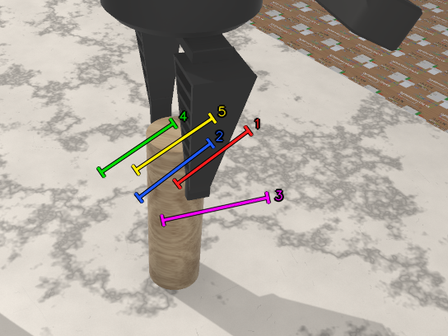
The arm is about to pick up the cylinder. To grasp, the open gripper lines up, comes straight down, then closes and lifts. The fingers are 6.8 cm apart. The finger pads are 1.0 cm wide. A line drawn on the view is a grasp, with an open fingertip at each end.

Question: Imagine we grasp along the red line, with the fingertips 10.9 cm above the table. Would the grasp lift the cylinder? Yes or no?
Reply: No
